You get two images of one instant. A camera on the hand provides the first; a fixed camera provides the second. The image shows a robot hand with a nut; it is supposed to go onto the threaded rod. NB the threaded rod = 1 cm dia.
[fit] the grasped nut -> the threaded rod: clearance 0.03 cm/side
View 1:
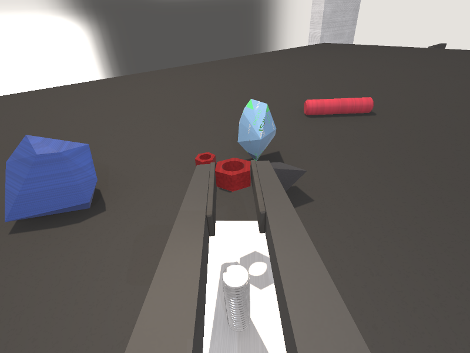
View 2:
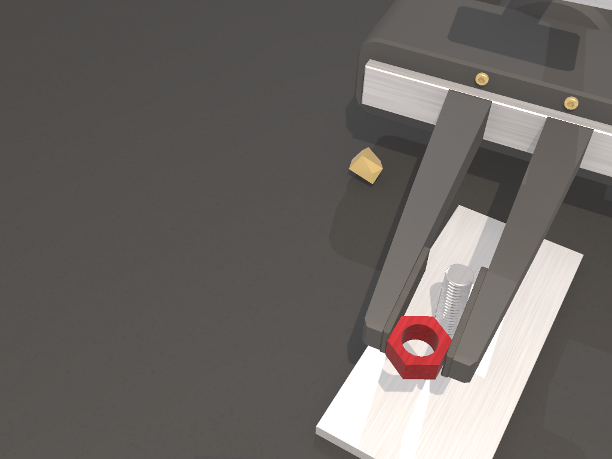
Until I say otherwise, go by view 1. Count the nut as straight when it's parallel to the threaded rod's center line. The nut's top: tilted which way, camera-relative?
Away from the camera.
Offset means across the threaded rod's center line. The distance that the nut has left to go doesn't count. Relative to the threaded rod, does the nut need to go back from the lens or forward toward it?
Forward toward the lens, 44.2 mm.
